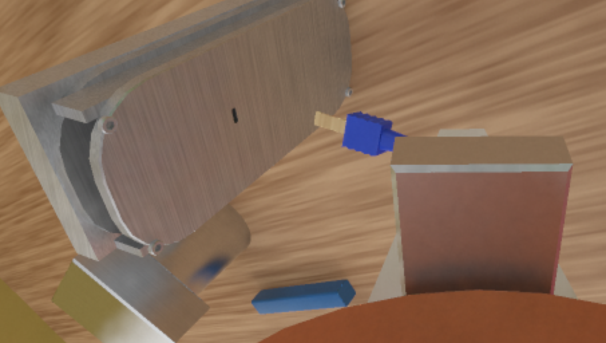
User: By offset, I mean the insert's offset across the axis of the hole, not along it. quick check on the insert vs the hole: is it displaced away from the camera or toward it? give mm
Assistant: away from the camera, 8.3 mm
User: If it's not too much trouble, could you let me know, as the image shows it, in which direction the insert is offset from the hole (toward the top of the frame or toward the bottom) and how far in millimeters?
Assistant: Toward the top of the frame, 5.2 mm
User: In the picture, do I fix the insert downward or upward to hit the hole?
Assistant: Fix it downward in the picture.
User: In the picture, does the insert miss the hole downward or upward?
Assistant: It misses upward in the picture.
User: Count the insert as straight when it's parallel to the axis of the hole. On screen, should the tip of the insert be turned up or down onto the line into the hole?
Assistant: down
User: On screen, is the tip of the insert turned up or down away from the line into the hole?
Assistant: up
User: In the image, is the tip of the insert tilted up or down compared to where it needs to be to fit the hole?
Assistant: up
